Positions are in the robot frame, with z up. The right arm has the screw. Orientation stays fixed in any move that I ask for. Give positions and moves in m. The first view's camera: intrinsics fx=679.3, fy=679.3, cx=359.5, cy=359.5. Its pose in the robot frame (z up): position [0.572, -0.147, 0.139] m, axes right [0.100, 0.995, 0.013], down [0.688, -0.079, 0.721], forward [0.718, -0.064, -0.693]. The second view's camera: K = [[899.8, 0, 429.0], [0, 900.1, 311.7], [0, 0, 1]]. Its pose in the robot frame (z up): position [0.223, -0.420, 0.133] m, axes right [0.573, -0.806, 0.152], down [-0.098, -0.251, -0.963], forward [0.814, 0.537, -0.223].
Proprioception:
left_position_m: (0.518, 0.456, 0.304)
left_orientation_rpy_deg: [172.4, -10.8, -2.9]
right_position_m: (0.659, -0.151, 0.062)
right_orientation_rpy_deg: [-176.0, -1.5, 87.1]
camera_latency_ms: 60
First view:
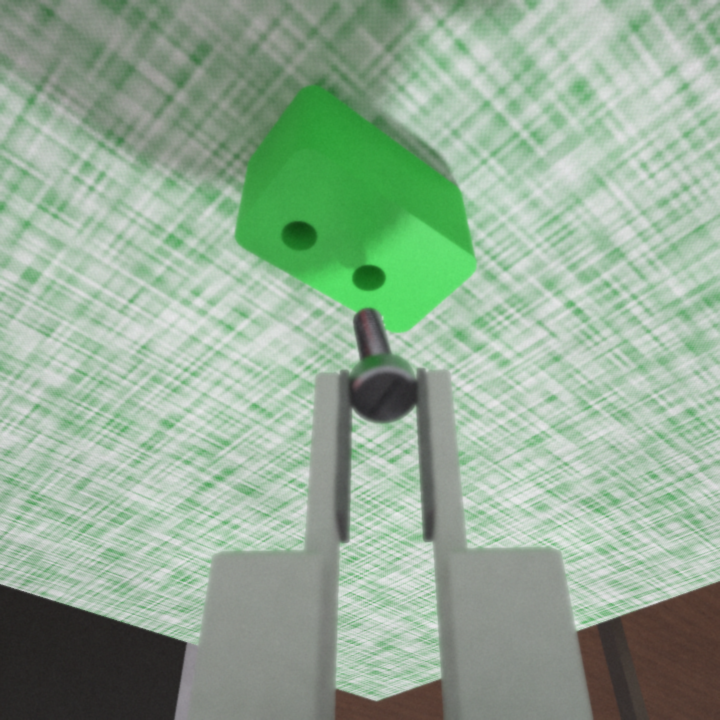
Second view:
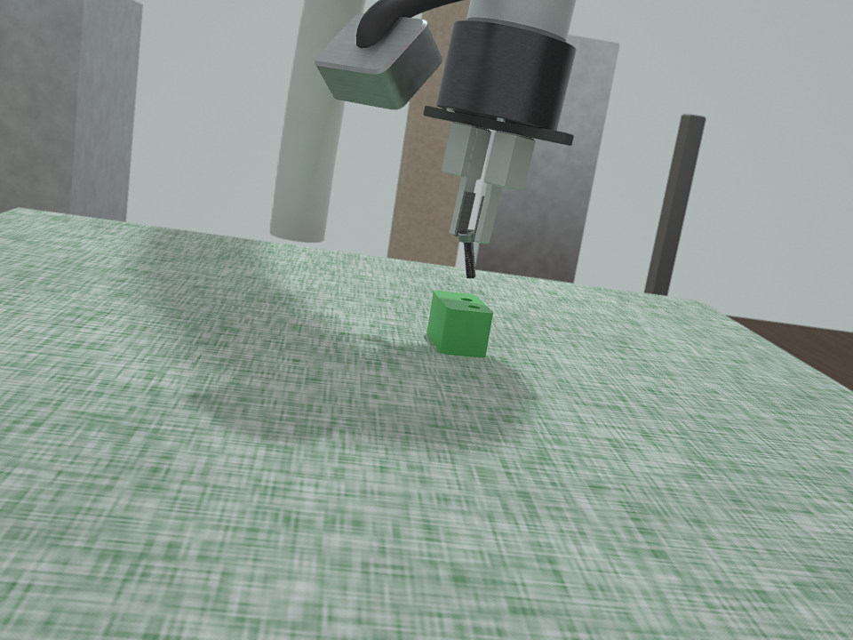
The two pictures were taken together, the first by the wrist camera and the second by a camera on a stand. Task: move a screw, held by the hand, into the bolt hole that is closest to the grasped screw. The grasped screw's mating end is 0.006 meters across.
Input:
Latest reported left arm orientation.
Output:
[172.4, -10.8, -2.9]
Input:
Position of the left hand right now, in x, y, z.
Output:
(0.518, 0.456, 0.304)
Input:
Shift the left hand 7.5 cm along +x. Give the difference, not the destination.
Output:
(0.075, 0.000, 0.000)
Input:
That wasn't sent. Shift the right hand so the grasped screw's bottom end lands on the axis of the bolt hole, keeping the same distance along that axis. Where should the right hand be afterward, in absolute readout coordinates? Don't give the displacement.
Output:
(0.660, -0.150, 0.062)
